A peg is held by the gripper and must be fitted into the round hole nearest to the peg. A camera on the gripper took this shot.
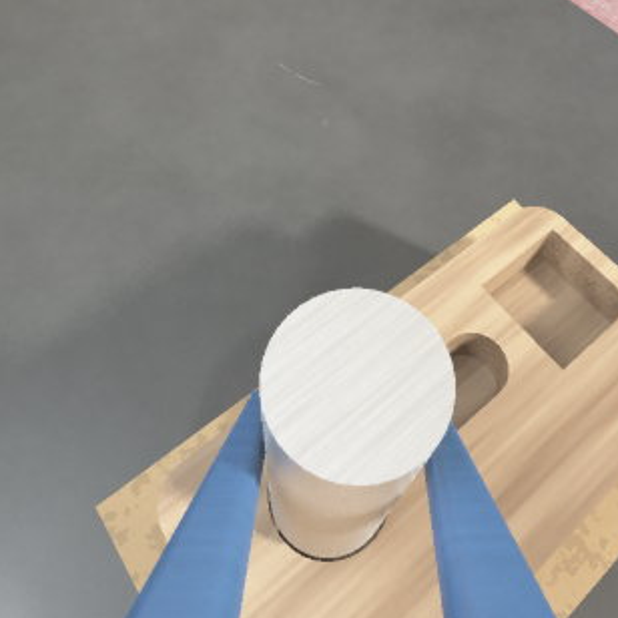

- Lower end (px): [329, 489]
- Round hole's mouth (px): [330, 489]
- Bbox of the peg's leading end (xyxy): [270, 428, 387, 557]
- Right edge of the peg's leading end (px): [387, 490]
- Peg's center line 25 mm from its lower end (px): [336, 464]
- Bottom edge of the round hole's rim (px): [327, 561]
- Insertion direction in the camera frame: [-0.05, 0.61, 0.79]
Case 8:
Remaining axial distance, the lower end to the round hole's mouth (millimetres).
Hard to tell when looking along the axis: roughly 2 to 22 mm. A side view would settle it.
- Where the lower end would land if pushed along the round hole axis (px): [330, 495]
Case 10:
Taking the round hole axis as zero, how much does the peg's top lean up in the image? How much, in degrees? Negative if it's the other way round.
0
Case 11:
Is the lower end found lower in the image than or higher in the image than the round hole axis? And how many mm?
Lower, 1.4 mm
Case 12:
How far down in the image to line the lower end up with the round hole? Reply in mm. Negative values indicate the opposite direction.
-1.4
